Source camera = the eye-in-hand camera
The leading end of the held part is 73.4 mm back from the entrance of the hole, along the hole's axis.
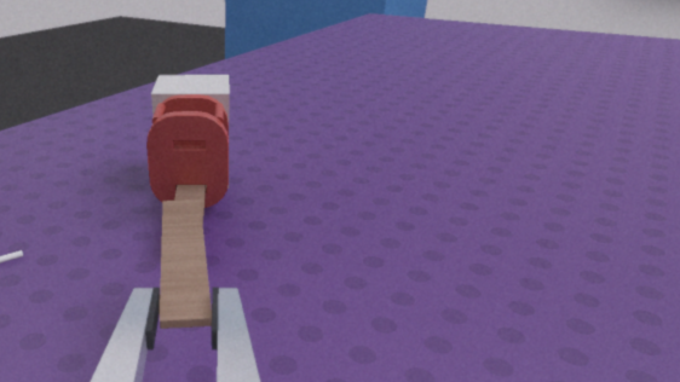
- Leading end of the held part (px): (181, 203)
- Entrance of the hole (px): (189, 145)
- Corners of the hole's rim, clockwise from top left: (173, 141), (205, 141), (205, 149), (173, 149)
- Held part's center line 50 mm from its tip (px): (183, 263)
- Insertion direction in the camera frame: [0.00, -0.54, 0.84]
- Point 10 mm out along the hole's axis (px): (188, 152)
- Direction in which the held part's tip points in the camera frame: [-0.08, -0.53, 0.84]
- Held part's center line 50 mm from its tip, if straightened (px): (172, 264)
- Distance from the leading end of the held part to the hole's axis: 0.6 mm
